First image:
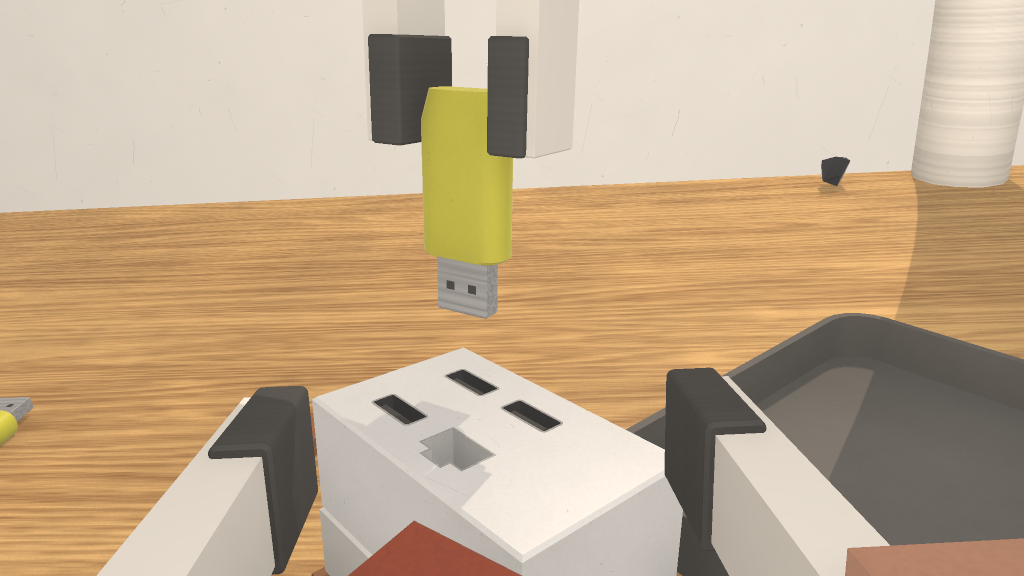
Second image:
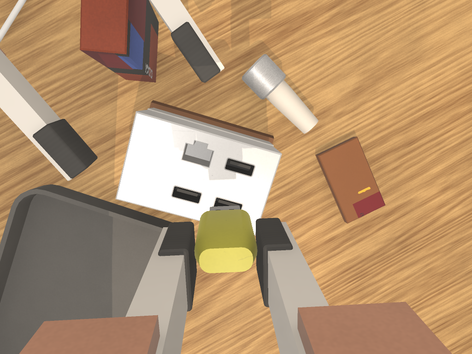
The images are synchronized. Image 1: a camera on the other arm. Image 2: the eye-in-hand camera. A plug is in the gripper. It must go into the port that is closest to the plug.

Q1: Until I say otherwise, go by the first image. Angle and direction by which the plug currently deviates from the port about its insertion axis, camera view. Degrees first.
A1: 18° counterclockwise
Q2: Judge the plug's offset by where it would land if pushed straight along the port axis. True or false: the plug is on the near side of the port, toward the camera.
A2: True
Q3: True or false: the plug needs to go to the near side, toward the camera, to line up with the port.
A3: False
